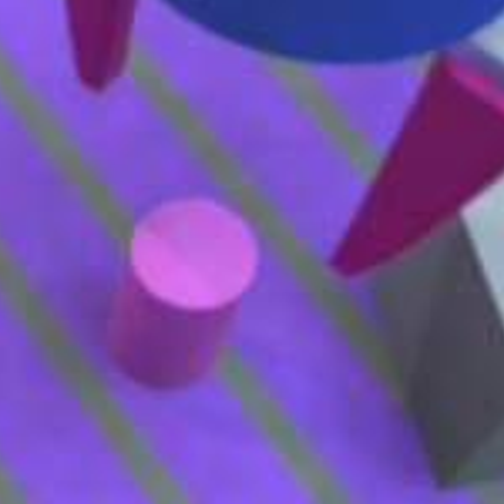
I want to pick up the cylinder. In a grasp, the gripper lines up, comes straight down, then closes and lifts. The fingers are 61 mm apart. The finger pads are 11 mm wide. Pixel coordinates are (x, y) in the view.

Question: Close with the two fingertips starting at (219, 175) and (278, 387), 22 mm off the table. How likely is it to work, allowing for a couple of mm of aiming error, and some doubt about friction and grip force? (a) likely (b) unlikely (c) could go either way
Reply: b
